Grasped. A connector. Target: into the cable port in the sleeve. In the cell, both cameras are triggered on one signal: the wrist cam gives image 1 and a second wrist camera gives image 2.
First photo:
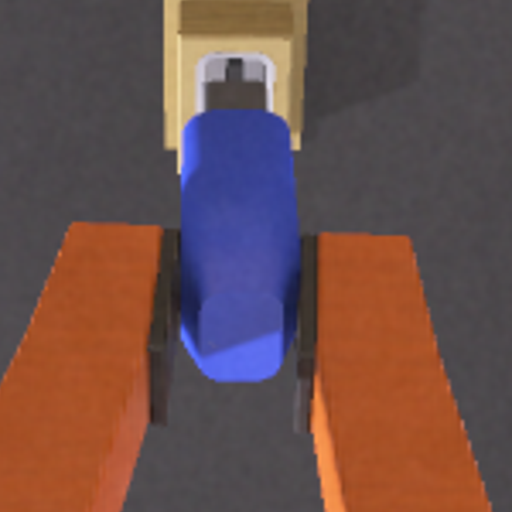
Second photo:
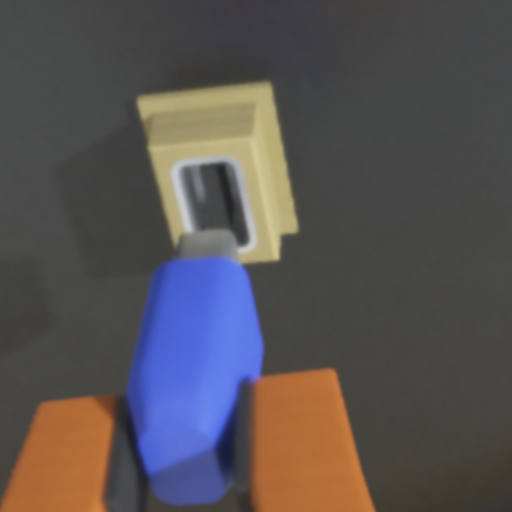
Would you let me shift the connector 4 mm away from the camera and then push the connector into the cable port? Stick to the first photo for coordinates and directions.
No. Tilt the connector's tail end 2 degrees towards the camera, pivoting on its tip. Then make that move, and slide it straight in.

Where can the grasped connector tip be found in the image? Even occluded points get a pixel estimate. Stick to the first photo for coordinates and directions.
[234, 129]

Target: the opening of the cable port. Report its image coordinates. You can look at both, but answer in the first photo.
[234, 108]

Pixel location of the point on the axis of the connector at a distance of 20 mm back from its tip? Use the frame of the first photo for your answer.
[238, 246]

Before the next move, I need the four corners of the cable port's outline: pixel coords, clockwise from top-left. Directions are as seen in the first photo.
[204, 58], [267, 59], [263, 156], [203, 156]

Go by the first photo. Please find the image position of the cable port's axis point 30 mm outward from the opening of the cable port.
[234, 272]

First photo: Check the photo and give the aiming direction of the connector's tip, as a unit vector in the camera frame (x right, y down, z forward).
[-0.07, -0.56, 0.83]

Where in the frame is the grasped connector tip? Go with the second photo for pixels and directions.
[215, 273]

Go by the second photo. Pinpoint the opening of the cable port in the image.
[214, 207]

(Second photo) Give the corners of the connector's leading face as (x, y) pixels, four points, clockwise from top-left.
[176, 232], [233, 227], [252, 313], [198, 317]

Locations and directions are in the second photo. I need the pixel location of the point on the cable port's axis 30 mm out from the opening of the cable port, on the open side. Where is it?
[193, 369]

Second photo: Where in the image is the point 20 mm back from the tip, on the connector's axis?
[196, 383]

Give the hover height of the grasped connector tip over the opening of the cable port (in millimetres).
9

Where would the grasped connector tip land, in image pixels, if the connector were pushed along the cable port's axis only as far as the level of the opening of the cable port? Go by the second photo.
[220, 227]

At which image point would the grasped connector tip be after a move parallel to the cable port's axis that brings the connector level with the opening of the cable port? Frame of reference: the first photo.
[234, 84]

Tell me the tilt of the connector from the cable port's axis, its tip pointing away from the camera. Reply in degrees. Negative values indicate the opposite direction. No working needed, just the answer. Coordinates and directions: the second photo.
2

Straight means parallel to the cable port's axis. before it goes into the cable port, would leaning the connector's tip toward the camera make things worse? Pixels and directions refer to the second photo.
no
